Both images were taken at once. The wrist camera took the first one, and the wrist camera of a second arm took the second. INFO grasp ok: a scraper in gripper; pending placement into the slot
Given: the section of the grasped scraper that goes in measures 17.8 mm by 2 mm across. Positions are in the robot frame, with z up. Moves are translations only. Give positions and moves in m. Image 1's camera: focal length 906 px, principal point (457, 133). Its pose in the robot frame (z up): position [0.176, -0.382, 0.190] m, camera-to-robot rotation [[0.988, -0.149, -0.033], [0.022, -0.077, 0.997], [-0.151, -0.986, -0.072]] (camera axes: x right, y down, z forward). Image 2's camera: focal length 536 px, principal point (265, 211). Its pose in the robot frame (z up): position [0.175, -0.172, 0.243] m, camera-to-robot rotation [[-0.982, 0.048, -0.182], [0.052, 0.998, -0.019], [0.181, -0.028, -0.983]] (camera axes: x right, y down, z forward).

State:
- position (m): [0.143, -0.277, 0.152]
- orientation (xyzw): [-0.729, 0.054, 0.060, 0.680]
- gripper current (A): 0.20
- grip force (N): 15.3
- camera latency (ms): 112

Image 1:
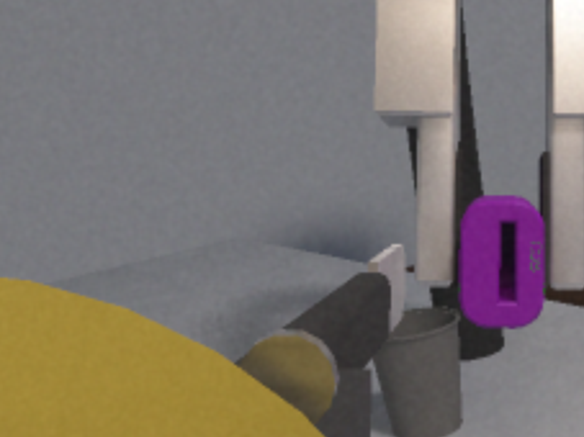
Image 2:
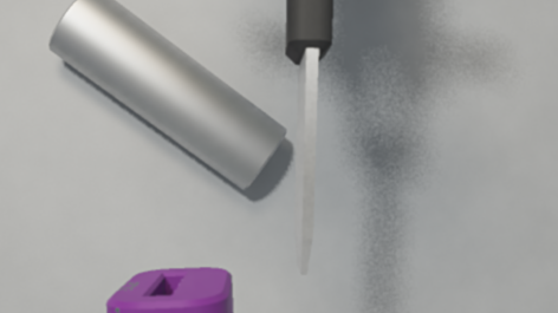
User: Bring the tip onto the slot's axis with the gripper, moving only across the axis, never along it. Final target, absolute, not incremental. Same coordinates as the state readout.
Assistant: [0.169, -0.277, 0.151]
